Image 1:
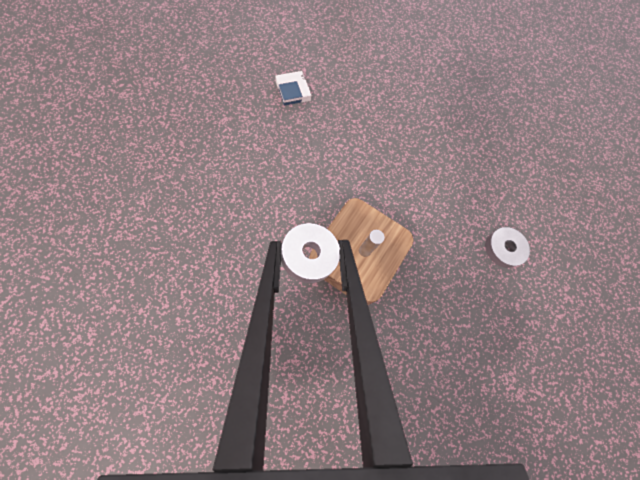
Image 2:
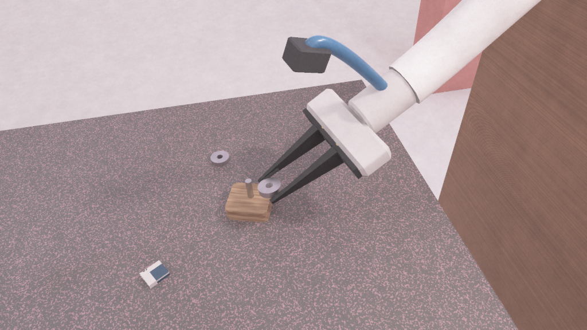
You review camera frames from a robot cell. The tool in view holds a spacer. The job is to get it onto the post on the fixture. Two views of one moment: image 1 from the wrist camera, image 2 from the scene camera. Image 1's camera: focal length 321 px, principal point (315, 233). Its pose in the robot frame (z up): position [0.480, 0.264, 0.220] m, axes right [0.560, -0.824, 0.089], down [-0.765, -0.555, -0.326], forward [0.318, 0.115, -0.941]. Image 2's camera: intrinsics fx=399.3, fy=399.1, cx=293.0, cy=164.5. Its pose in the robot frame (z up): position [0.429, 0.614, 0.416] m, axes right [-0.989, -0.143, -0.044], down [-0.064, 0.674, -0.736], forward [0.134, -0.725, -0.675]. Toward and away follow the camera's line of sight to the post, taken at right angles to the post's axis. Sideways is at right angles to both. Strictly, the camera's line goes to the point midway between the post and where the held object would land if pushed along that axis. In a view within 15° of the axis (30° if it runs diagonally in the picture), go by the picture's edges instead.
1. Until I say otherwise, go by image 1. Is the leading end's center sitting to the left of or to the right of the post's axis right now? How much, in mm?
26.6 mm left

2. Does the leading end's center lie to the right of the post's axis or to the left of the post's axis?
left

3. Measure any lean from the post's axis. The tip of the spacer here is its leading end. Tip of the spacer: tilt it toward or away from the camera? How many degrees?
Away, 7.5°

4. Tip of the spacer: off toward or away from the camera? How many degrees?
Toward, 7.5°

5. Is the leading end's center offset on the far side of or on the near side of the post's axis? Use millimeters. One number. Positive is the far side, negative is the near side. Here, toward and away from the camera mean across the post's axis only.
-34.2
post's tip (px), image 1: (377, 236)
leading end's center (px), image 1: (308, 255)
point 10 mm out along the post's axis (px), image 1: (382, 230)
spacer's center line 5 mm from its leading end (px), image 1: (310, 252)
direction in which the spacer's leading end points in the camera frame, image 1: [-0.21, 0.39, 0.90]
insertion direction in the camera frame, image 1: [-0.09, 0.33, 0.94]
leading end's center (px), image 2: (270, 190)
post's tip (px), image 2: (248, 180)
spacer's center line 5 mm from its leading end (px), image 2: (269, 187)
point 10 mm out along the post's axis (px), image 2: (247, 175)
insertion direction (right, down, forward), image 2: [0.04, 0.74, 0.68]
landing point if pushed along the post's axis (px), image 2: (271, 196)
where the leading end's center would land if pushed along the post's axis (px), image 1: (306, 261)

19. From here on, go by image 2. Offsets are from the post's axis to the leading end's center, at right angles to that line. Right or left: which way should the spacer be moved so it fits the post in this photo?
left

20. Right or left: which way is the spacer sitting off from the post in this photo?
right
